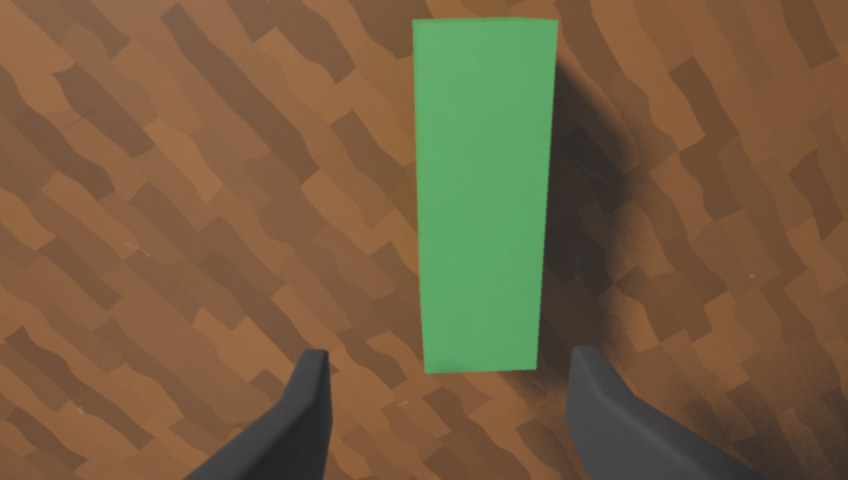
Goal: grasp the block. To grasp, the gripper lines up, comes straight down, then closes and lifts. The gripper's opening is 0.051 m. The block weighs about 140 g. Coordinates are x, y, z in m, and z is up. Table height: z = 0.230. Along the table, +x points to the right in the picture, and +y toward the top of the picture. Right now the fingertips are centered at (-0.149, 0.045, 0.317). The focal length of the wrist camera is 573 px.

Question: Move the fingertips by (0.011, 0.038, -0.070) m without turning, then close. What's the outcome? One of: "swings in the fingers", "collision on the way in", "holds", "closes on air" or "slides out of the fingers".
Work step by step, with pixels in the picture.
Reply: Open fingertips: (386, 142) and (554, 142)
Their height above the table: 0.017 m
Way in: clear.
The fingers overlap it by 0.033 m from their tips.
Width at the pads: 0.031 m
Once gripped, the pads press on it head-on.
Weight: about 140 g
Center of mass: (472, 188), 0.012 m horizontally from the middle of where it's gripped
The pads can hold that.
Answer: holds
